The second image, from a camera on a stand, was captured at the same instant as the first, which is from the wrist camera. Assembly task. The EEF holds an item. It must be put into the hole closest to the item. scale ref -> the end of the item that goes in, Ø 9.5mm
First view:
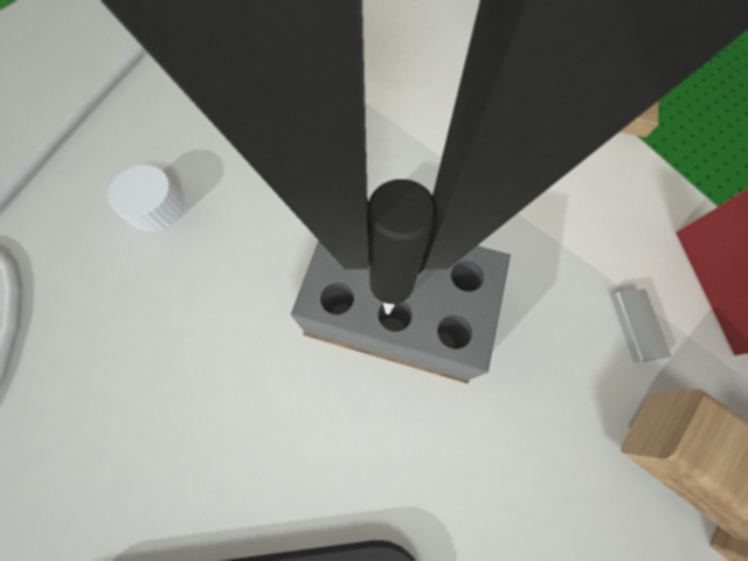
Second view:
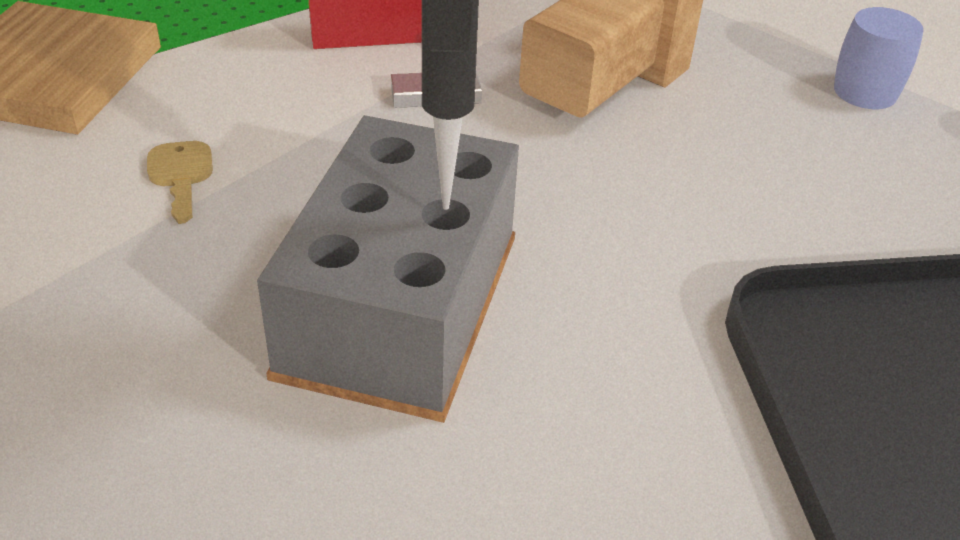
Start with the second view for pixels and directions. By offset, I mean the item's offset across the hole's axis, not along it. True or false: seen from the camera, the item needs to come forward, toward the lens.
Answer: False

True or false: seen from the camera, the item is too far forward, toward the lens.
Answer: True
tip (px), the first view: x=387, y=311
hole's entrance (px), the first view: x=395, y=314
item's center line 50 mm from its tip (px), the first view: x=393, y=272
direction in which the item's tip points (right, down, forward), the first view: [0.00, 0.33, 0.94]
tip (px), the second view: x=445, y=207
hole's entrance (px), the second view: x=445, y=214
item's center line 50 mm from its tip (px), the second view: x=448, y=71
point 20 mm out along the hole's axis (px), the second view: x=446, y=164
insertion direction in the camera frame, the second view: [-0.04, 0.74, 0.67]
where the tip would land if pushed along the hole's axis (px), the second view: x=445, y=221
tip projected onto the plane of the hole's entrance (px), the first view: x=387, y=314
